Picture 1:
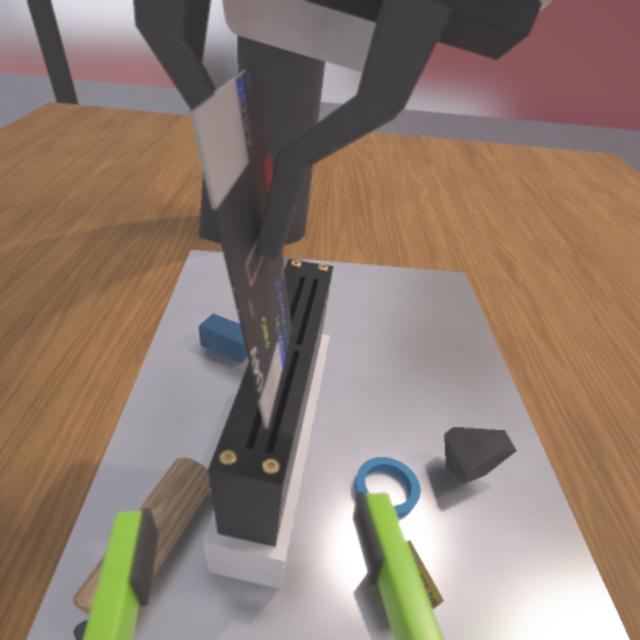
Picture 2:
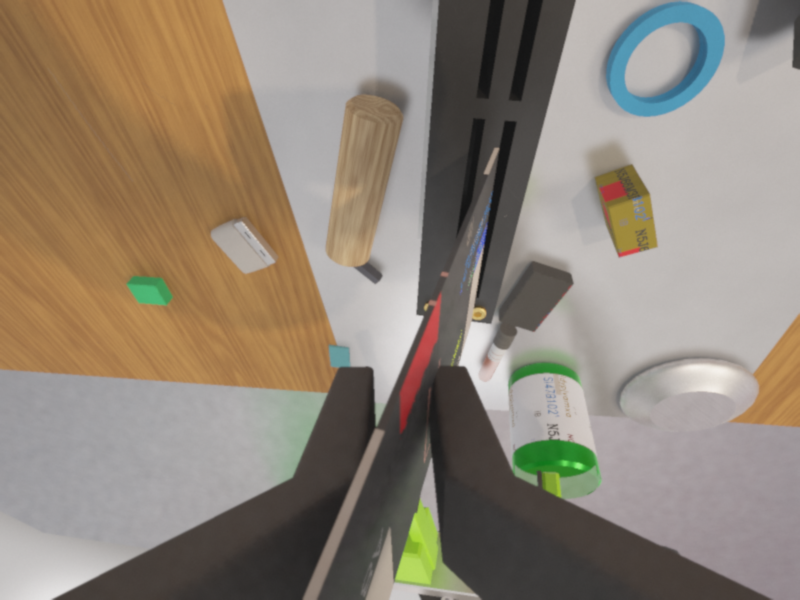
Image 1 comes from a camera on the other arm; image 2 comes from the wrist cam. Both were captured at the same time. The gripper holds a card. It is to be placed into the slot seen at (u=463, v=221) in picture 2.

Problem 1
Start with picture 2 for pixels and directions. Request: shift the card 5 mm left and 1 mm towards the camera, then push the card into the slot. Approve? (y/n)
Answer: No. Swing the card's rear end 10.6° right, pivoting on its tip. Then make that move, and slide it straight in.

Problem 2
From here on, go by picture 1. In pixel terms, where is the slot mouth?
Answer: x=266, y=392

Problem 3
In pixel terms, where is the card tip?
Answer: x=280, y=373

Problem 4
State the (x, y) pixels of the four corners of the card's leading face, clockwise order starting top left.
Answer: x=289, y=331, x=291, y=331, x=268, y=425, x=265, y=425

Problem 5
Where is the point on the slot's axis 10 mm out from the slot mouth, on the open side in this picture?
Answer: x=267, y=374

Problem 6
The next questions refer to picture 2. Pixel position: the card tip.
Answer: x=480, y=251

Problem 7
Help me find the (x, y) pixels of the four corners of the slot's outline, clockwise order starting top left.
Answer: x=473, y=118, x=485, y=119, x=456, y=295, x=447, y=294

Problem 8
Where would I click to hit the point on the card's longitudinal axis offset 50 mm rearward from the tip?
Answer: x=426, y=415

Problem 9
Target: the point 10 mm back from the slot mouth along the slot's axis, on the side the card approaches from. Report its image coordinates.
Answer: x=462, y=242

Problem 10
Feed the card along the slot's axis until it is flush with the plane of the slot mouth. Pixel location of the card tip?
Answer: x=480, y=224

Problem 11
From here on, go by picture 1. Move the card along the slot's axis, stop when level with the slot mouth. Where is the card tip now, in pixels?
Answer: x=278, y=395
